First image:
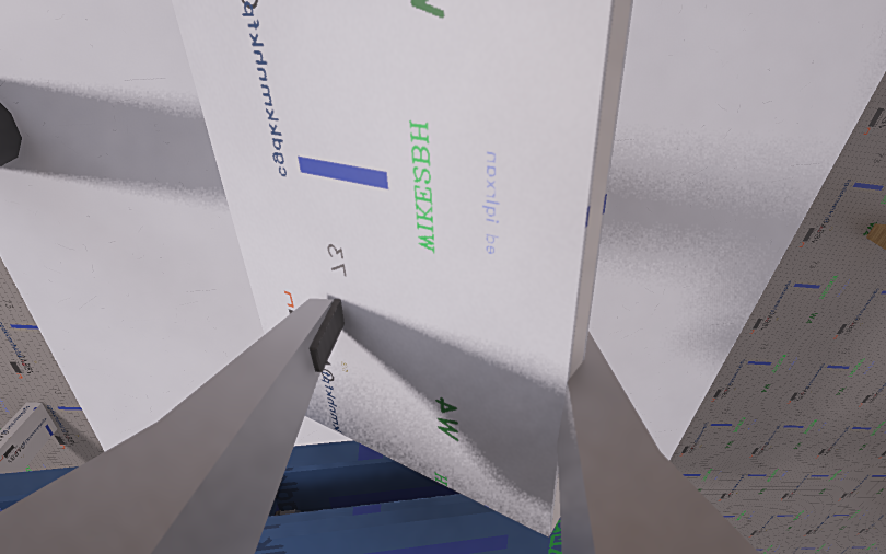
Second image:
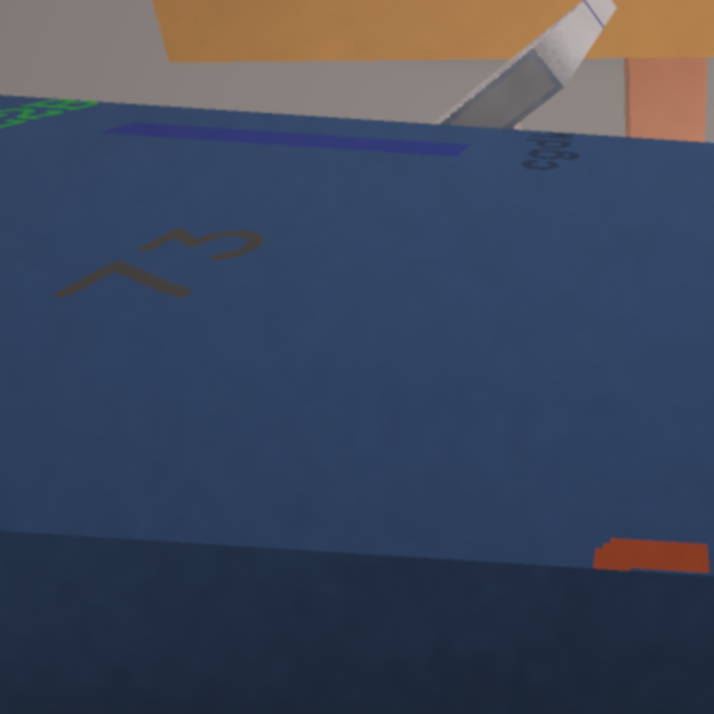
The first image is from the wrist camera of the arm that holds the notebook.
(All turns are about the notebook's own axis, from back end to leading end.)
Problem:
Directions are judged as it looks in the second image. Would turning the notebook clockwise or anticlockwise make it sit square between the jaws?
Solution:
Clockwise

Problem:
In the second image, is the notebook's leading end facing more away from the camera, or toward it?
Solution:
Toward

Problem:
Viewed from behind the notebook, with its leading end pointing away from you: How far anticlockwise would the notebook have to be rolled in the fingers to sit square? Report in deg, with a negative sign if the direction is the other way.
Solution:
28.5

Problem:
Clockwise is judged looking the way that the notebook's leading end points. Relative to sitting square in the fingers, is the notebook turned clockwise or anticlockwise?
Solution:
Clockwise

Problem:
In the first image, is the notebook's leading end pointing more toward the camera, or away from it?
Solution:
Away
